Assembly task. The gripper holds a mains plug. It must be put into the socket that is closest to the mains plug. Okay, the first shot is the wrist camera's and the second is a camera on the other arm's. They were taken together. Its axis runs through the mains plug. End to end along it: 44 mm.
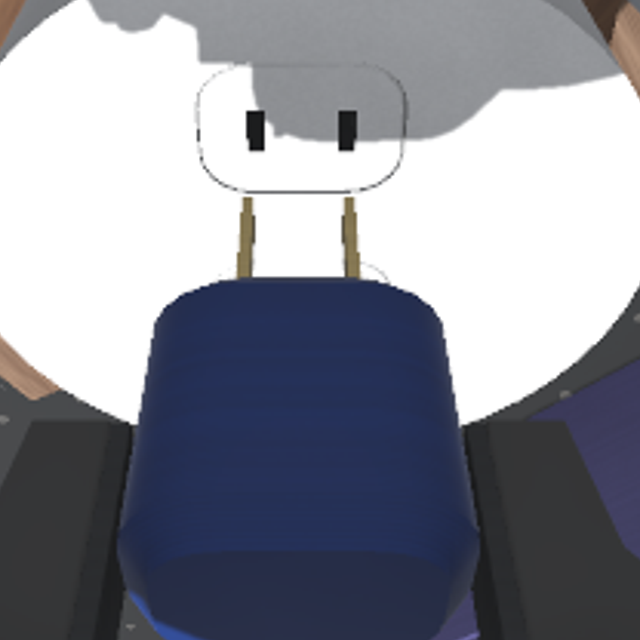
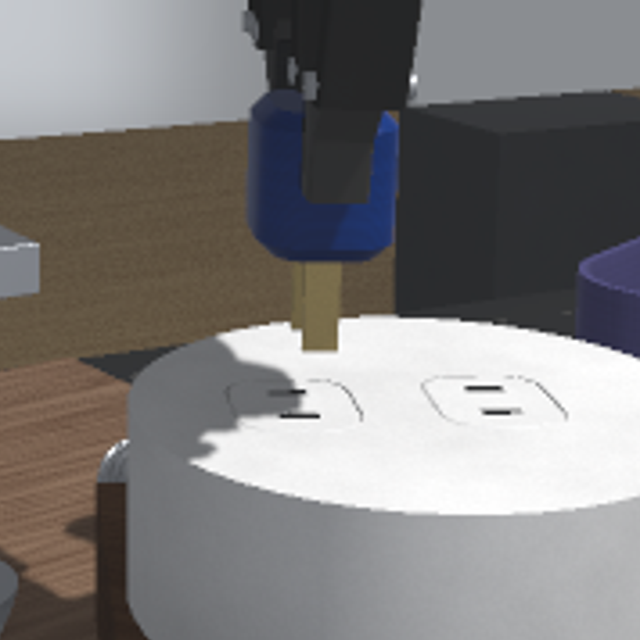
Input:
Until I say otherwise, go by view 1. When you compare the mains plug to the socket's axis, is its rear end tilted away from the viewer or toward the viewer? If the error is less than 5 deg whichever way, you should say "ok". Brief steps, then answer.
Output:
Tip at [298, 213]
30 mm back along its center line: [298, 440]
If it were straight, that would be at [301, 437]
The difference has a component of 2.9 px away from the viewer
At about 6.0 px/mm, that's 2.9 / 6.0 = 0.5 mm
Its rear end leans asin(0.5 / 30) = 1° that way, so its tip points toward the viewer
=> ok
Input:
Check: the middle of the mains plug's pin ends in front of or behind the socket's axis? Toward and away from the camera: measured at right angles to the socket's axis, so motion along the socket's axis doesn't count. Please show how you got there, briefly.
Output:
View 1: tip at [298, 213], socket at [301, 131]
View 2: tip at [313, 341], socket at [293, 404]
Let g be the gap along the axis, d the offset away from view 1's camera, and s the offset to the right in view 1
s ≈ -0.6 mm
In view 1 it looks 10.3 mm out along the axis: 0.64 g + 0.77 d = 10.3
In view 2 it looks 11.4 mm out along the axis: 0.94 g + 0.06 d + 0.32 s = 11.4
Solving: g = 12.1 mm, d = 3.3 mm
=> Behind
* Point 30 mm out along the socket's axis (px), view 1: [305, 311]
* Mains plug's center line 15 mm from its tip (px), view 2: [316, 261]
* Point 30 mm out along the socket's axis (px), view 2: [296, 244]
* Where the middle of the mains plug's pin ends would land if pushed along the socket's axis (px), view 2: [311, 404]
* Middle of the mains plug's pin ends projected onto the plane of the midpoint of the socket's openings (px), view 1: [297, 150]
